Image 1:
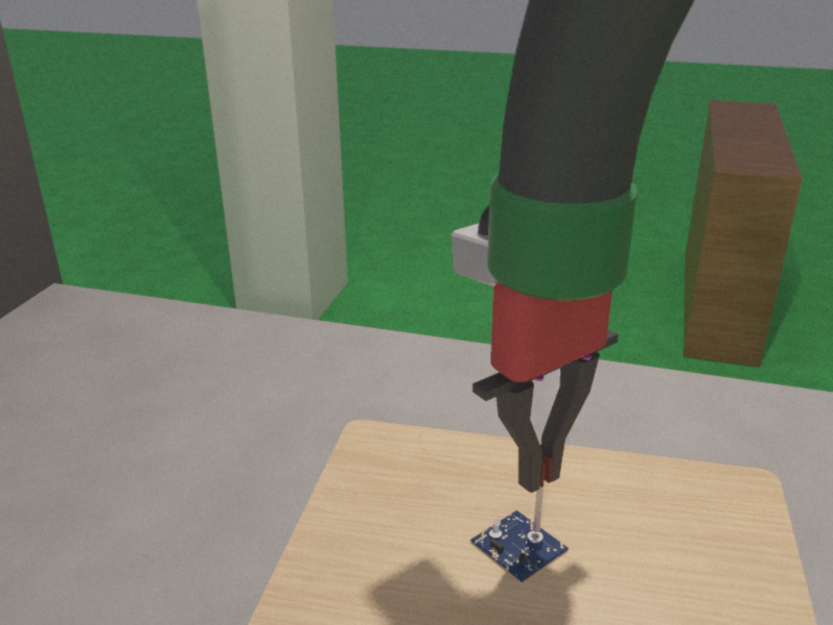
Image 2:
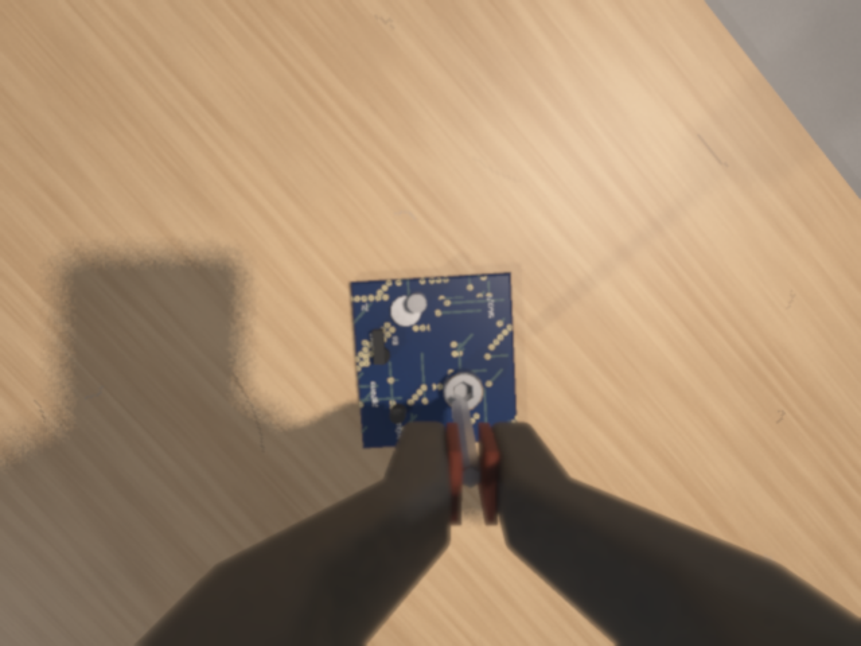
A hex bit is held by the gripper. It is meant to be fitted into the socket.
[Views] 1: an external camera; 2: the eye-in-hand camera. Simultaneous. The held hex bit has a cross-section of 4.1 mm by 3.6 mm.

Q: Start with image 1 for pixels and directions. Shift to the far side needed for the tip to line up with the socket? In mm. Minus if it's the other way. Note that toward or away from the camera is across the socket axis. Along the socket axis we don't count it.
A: +2.1
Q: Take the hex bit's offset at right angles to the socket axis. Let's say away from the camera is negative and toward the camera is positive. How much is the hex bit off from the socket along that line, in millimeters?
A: +2.1 mm
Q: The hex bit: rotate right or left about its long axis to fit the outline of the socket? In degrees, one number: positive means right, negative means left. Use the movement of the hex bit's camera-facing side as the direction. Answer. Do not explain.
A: +3
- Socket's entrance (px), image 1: (535, 536)
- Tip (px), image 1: (536, 530)
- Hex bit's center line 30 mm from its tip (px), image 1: (539, 491)
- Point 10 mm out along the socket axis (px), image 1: (536, 523)
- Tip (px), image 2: (459, 406)
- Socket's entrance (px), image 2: (463, 392)
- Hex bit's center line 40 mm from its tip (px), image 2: (468, 465)
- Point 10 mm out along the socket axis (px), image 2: (465, 402)
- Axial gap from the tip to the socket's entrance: 6.4 mm
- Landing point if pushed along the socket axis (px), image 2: (458, 399)
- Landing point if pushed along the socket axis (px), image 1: (535, 538)
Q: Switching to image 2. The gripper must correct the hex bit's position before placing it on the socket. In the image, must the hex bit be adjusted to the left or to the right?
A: To the right
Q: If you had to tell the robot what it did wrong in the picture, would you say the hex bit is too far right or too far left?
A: I'd say it's too far left.
